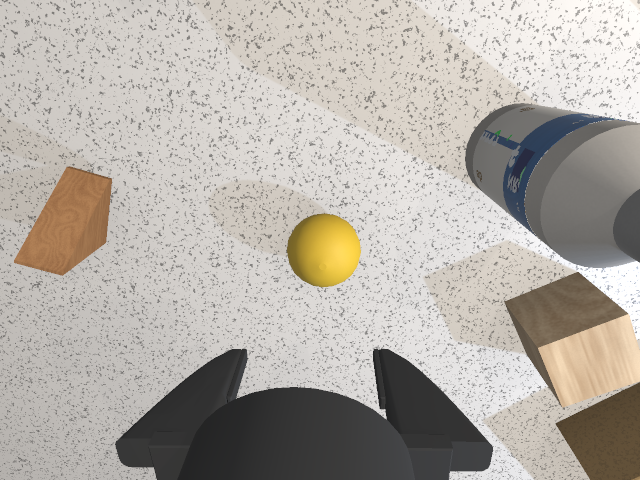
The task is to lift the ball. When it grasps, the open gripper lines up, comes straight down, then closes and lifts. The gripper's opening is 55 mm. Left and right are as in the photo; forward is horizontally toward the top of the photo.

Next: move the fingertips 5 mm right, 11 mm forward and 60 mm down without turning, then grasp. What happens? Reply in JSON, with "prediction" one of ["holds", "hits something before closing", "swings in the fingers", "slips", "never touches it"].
{"prediction": "slips"}

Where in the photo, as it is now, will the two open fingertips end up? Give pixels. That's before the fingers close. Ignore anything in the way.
[276, 268] and [374, 267]
